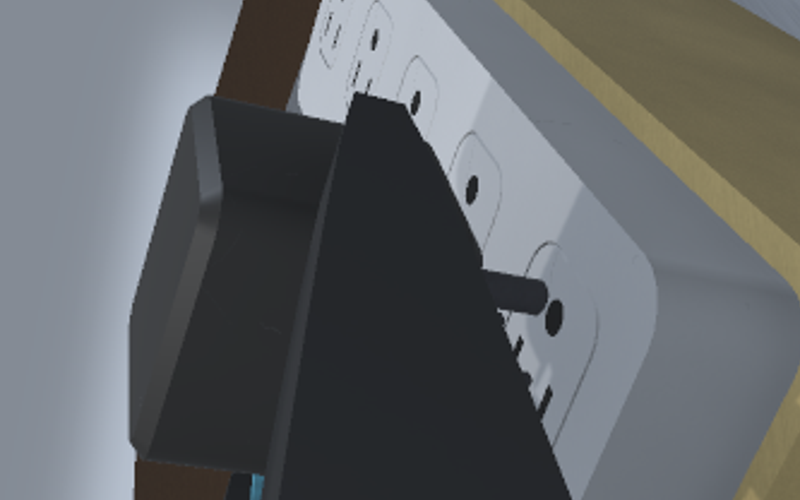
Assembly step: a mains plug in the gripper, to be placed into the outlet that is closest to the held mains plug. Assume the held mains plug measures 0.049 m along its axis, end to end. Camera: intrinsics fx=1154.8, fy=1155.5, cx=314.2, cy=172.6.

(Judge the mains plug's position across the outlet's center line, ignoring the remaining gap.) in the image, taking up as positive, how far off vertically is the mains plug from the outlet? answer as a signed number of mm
+2.2 mm

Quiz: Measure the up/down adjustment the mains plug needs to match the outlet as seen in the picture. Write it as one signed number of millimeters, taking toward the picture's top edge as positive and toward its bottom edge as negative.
-2.2 mm

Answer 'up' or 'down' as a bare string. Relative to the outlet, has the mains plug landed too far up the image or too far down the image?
up

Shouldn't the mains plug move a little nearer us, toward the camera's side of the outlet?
No

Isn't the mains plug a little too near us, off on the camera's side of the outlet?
Yes

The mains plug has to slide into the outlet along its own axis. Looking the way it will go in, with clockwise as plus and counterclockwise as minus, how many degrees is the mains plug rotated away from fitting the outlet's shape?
+5°

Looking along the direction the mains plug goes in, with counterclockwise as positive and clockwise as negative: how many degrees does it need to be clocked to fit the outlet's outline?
5°

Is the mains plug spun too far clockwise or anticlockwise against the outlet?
clockwise
